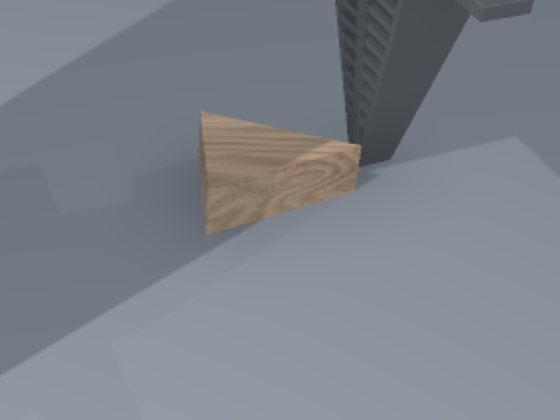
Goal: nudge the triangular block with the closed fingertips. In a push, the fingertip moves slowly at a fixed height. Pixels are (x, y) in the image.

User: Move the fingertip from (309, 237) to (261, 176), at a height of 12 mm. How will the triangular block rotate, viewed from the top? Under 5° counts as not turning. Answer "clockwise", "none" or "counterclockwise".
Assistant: none
